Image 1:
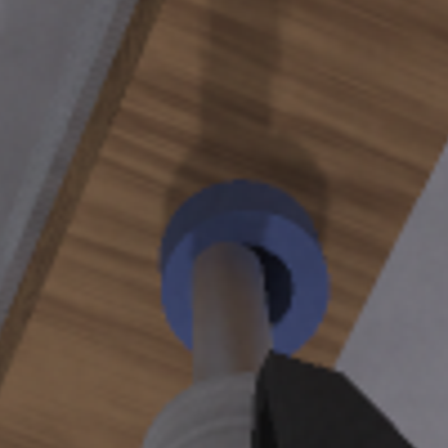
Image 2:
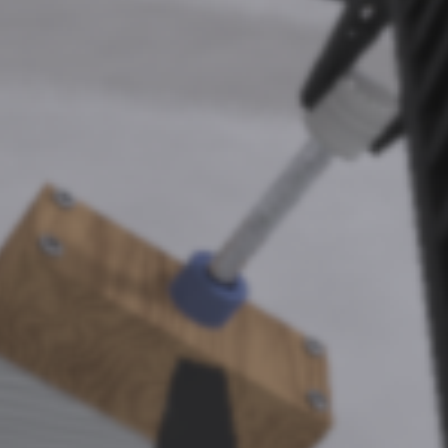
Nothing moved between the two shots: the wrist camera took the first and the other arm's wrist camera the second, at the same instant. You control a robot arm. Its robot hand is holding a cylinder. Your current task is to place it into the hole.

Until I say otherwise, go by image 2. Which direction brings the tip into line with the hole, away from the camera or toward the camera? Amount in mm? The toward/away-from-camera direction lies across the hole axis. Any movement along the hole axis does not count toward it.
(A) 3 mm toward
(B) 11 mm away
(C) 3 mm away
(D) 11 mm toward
C
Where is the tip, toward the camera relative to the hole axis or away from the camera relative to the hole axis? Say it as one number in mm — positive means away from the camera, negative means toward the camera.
-3
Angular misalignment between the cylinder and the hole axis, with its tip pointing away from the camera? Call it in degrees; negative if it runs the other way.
1.6
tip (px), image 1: (226, 276)
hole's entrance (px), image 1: (245, 291)
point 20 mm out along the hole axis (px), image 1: (258, 365)
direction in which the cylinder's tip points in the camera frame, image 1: [0.01, -0.42, 0.91]
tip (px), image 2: (220, 271)
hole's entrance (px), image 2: (220, 275)
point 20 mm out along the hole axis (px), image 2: (266, 219)
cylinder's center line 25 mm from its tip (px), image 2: (278, 200)
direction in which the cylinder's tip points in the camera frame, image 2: [-0.56, 0.73, 0.40]
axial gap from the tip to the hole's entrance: 3 mm
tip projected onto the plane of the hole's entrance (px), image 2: (215, 278)
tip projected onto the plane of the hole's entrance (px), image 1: (225, 267)
